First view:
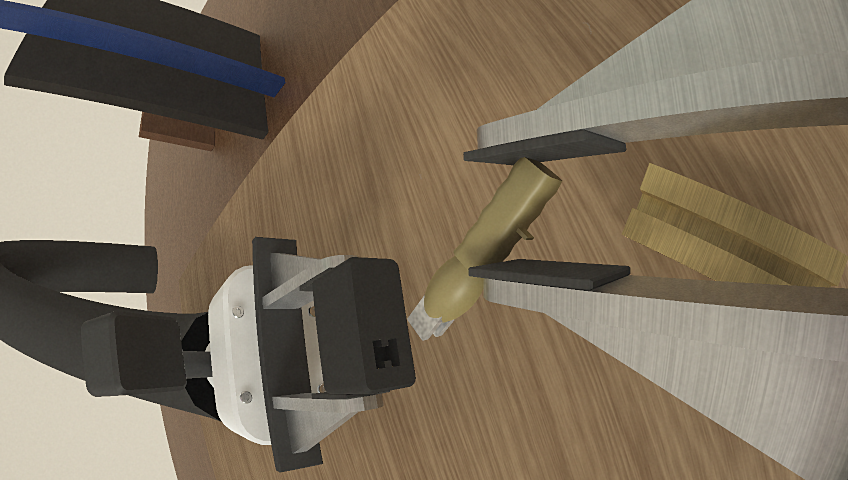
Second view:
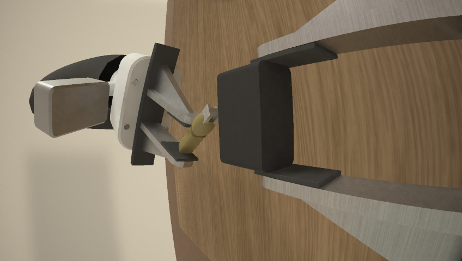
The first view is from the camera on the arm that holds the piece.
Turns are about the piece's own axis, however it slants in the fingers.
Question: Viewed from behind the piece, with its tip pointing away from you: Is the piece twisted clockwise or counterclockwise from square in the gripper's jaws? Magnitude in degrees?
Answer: Clockwise, 7°
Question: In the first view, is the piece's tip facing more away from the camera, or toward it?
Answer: Away
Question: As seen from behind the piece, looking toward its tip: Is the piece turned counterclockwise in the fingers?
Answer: No
